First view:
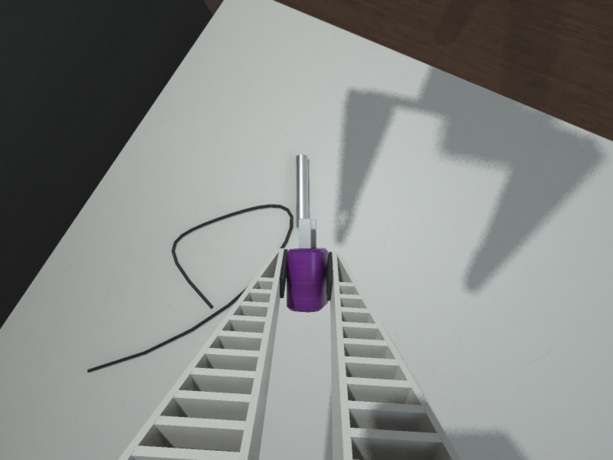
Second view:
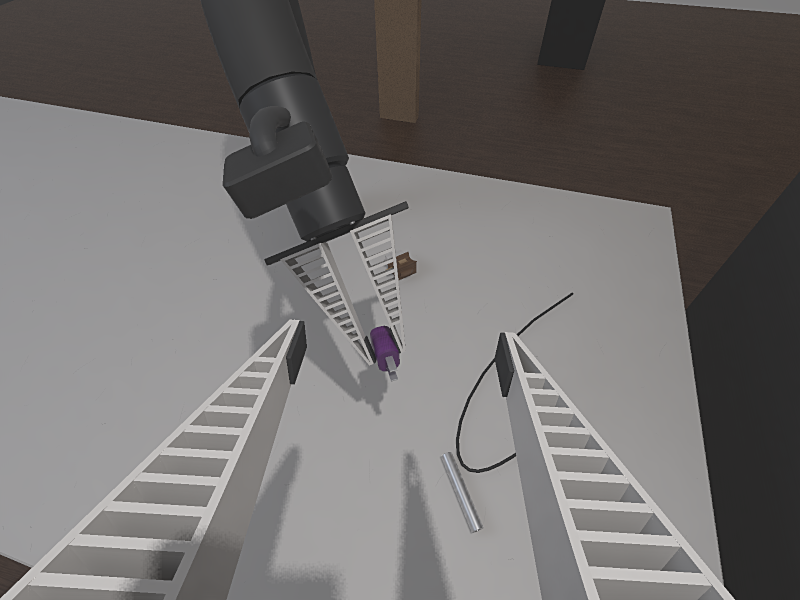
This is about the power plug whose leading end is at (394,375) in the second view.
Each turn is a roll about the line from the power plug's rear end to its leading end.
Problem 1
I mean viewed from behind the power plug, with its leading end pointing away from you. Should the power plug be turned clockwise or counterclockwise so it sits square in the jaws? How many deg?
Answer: 15° clockwise
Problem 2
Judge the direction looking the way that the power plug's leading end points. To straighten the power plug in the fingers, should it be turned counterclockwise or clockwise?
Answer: clockwise
